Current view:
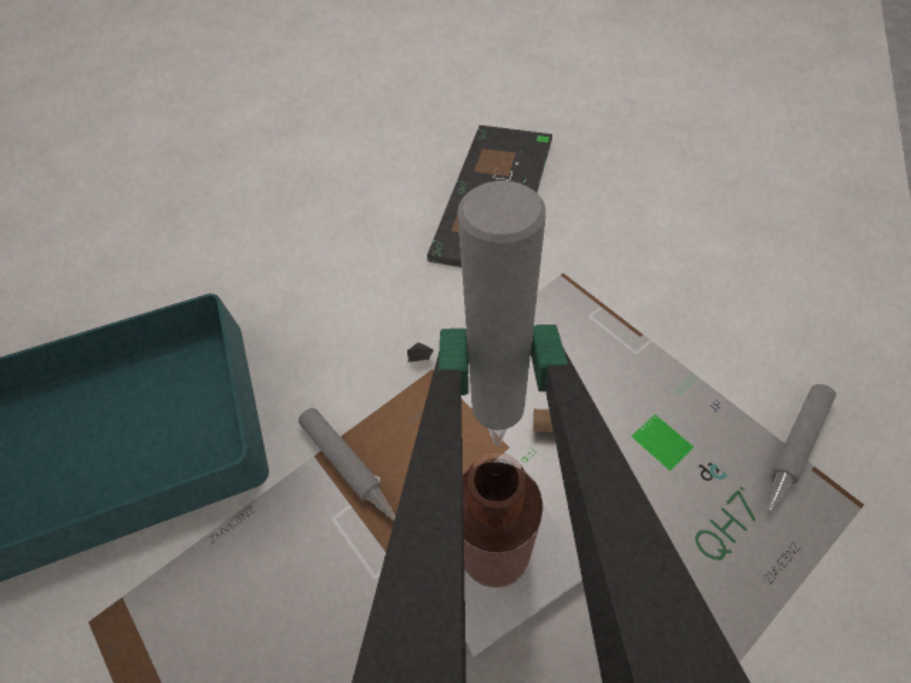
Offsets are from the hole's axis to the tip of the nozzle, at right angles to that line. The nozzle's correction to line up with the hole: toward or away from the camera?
Away

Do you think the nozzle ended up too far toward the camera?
Yes
